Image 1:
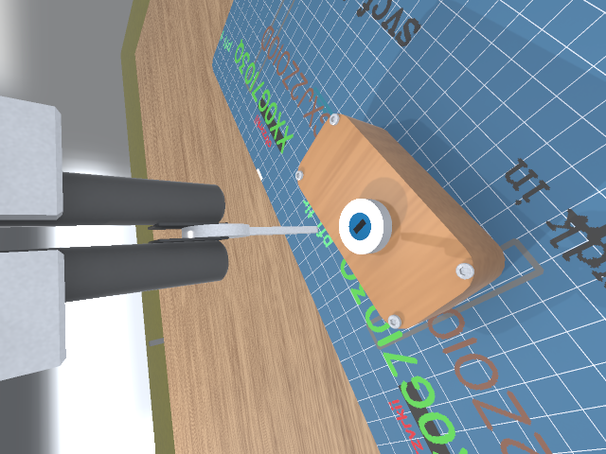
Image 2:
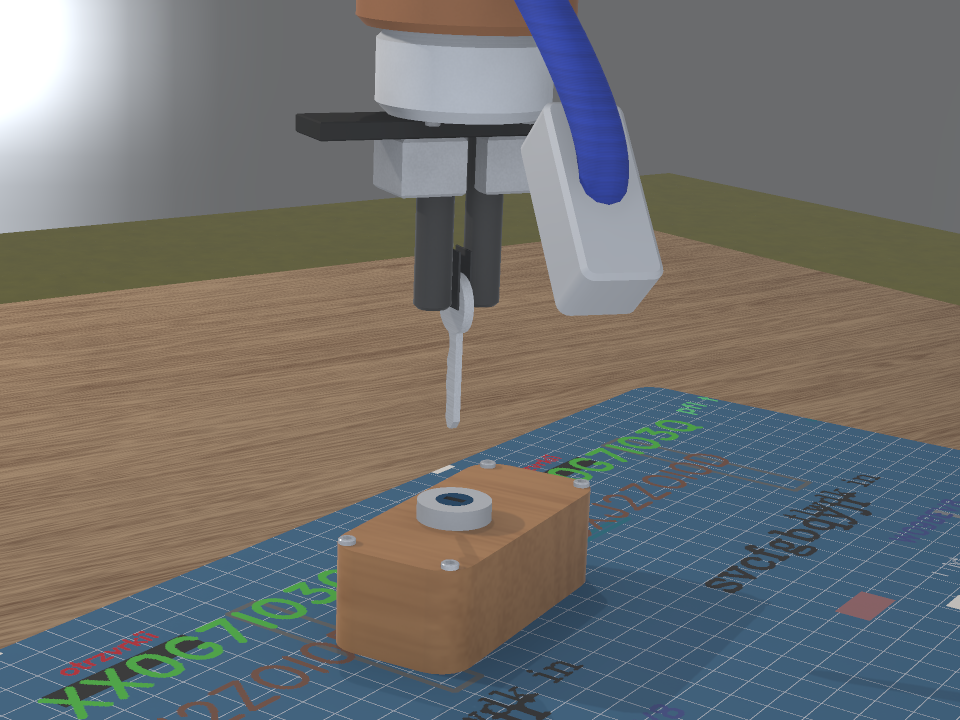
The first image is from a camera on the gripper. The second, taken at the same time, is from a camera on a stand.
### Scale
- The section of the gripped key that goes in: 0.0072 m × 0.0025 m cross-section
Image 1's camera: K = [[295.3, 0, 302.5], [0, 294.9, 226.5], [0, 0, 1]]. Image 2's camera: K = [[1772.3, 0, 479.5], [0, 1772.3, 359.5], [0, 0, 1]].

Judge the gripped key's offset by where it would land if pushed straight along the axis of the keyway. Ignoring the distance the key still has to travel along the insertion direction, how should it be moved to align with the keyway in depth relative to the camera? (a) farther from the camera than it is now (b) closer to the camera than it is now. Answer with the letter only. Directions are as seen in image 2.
b
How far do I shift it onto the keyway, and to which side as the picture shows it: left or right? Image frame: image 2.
2 mm to the right
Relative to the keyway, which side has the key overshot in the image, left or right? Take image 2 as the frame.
Left
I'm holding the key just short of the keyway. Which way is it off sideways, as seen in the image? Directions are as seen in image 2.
Left.
